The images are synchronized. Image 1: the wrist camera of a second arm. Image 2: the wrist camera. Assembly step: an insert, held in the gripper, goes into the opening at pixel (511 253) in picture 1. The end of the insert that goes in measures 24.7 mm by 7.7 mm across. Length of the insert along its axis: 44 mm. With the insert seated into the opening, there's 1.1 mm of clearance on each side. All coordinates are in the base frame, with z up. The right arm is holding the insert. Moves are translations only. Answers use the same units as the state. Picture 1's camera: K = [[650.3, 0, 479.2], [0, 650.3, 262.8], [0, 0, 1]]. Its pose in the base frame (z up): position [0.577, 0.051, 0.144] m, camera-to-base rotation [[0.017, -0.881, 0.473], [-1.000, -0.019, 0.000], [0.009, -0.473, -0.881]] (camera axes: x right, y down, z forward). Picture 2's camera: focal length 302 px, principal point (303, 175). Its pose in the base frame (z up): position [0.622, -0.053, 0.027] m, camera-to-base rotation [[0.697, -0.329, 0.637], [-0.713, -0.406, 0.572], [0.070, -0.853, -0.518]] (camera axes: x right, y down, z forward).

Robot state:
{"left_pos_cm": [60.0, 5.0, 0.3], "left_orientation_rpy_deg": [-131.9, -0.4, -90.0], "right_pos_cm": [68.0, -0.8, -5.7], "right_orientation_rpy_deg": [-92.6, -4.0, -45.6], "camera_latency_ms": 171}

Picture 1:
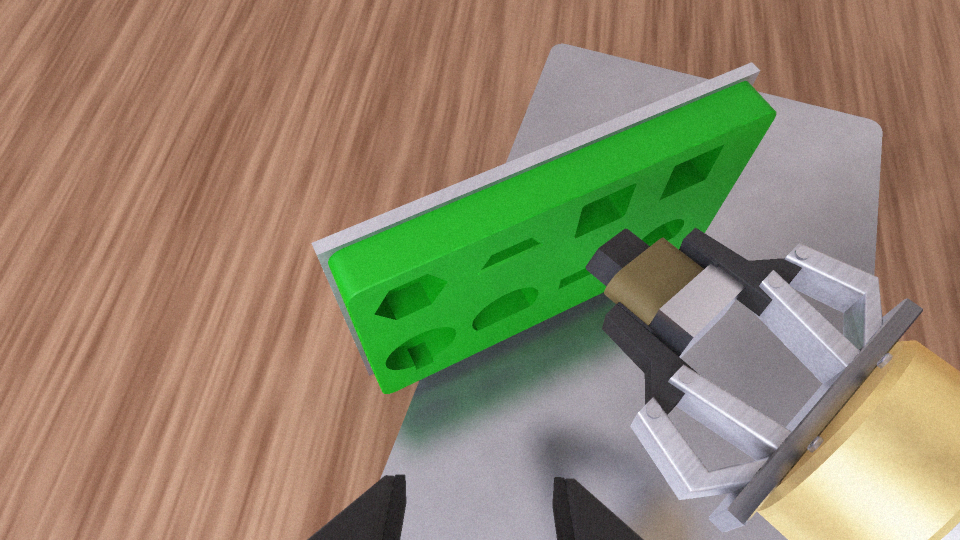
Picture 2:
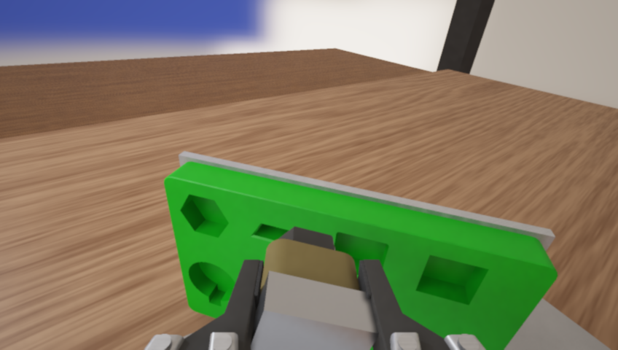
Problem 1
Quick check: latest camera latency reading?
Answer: 171 ms
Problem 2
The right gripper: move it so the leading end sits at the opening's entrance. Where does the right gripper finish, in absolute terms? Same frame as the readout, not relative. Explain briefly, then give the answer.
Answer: Now at [68.0, -0.8, -5.7]
Move by [1.2, 3.3, -2.9]
x: 68.0 + 1.2 = 69.2
y: -0.8 + 3.3 = 2.5
z: -5.7 - 2.9 = -8.6
Final answer: [69.2, 2.5, -8.6]
